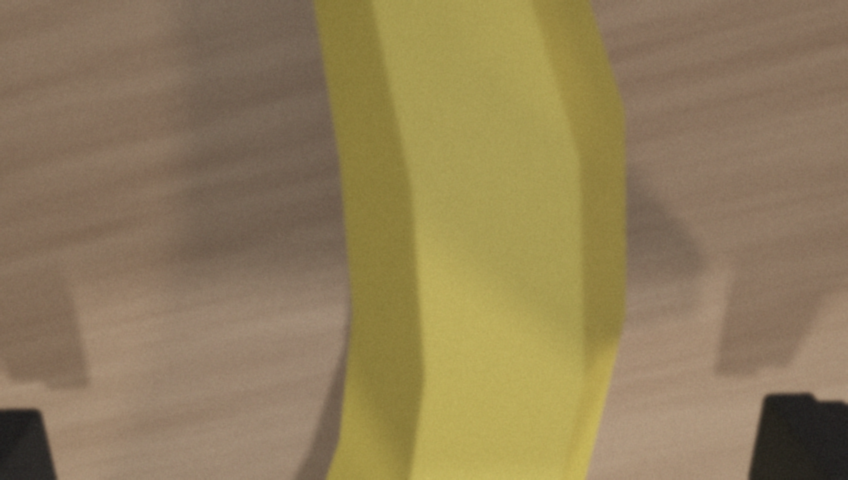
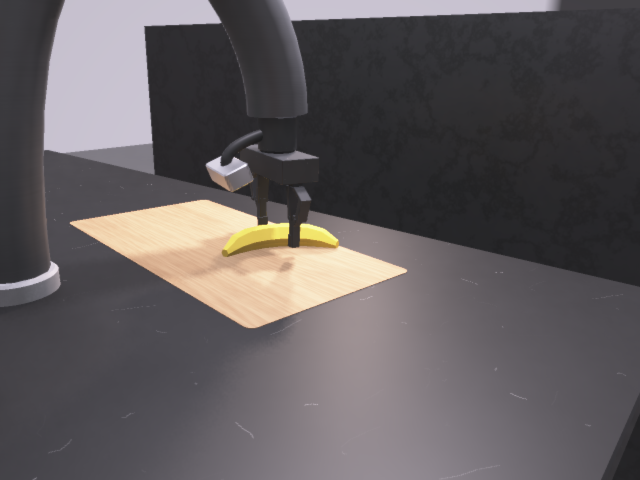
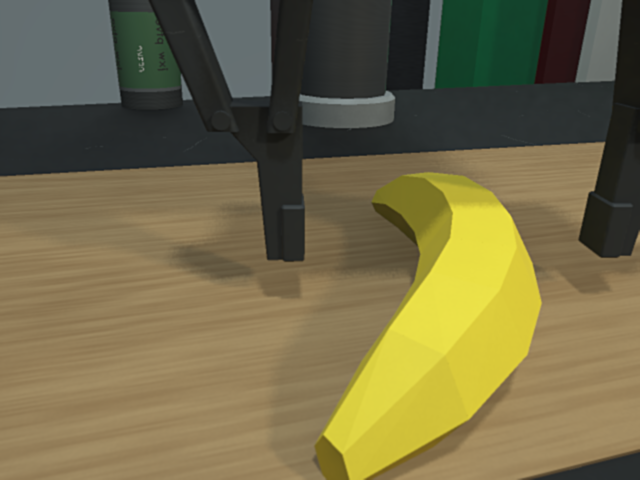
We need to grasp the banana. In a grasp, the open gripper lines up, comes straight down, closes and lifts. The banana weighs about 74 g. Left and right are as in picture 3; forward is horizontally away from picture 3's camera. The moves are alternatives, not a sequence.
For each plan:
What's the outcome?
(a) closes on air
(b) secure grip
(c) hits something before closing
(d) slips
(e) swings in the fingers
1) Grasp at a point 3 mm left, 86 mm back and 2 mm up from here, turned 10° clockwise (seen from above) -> a
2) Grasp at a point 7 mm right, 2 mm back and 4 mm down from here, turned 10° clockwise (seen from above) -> b
